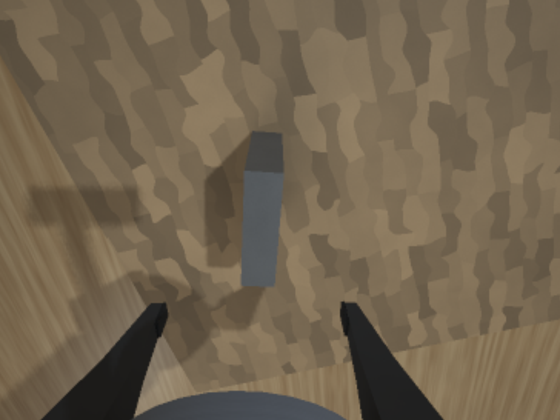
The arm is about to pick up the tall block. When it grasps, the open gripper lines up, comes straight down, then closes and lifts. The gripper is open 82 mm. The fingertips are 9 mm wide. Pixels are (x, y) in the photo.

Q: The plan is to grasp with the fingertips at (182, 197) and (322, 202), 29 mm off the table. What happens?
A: It's held firmly, and lifts cleanly.
